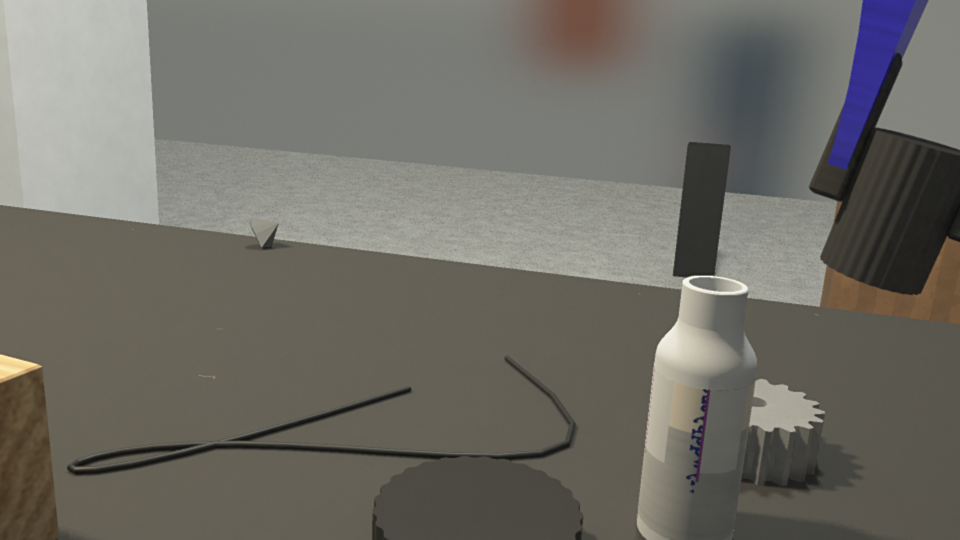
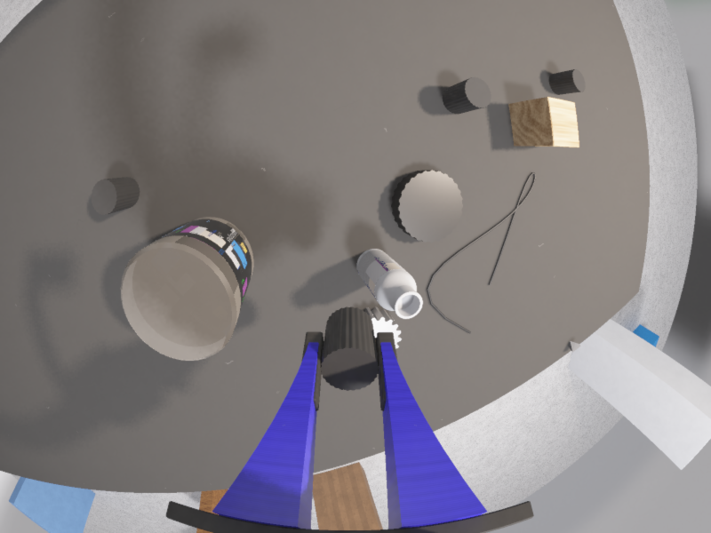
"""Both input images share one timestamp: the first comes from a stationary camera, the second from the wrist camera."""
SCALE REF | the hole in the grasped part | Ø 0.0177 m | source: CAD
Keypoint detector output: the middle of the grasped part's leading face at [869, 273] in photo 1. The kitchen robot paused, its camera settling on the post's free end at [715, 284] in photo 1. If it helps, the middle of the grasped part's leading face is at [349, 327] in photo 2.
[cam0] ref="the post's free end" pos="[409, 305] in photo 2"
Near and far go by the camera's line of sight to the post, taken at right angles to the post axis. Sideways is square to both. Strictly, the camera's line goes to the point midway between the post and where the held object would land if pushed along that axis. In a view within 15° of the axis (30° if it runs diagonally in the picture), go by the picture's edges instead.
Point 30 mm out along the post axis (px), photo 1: [730, 166]
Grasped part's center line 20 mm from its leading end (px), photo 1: [904, 193]
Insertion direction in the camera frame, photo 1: [-0.05, 0.96, 0.27]
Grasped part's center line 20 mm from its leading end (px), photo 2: [349, 352]
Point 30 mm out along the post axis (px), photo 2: [434, 334]
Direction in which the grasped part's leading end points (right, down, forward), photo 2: [0.00, -0.37, 0.93]
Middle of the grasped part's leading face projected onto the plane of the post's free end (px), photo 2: [346, 318]
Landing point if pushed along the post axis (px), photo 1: [863, 308]
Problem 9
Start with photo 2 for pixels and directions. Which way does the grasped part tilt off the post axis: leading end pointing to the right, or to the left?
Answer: Right
